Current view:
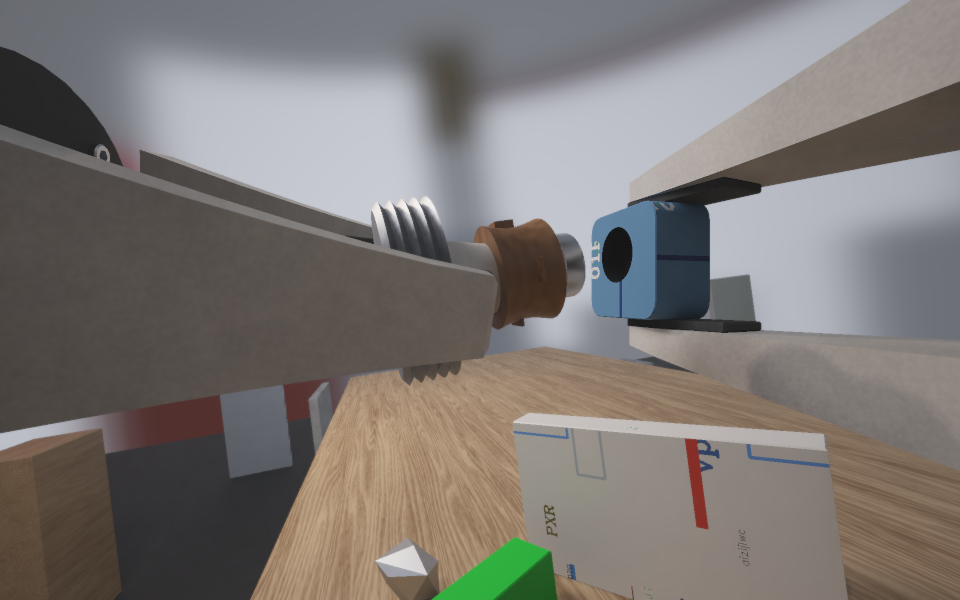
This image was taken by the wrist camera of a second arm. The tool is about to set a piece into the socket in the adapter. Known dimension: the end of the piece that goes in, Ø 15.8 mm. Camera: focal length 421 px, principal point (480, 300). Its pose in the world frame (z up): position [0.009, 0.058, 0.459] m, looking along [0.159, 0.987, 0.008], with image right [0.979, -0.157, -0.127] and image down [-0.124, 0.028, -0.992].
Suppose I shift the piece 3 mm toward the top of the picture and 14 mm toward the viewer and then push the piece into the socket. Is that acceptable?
No. That move goes the wrong way. Tilt the piece's back end 10 deg toward the top of the picture and 3 deg away from the viewer, pivoting on its tip. Move the piece 3 mm toward the top of the picture and 14 mm away from the viewer. Then slide it straight in.

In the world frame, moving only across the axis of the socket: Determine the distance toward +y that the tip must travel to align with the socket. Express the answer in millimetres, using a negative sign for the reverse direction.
+13

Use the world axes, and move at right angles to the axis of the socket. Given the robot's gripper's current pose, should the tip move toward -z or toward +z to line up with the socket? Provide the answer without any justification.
+z

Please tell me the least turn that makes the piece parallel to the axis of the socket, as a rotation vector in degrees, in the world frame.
[-1, 10, -1]

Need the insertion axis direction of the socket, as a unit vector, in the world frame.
[0.99, 0.08, -0.12]

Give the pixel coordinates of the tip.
(569, 264)

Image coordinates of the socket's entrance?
(616, 255)

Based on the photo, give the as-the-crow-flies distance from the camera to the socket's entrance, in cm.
12.8 cm

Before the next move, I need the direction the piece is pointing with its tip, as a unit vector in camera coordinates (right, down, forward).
[0.95, -0.18, 0.26]

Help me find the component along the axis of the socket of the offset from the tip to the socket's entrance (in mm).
21

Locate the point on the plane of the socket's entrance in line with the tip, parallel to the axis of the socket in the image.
(645, 266)

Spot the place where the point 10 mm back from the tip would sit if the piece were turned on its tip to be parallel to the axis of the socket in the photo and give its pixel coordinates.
(531, 263)
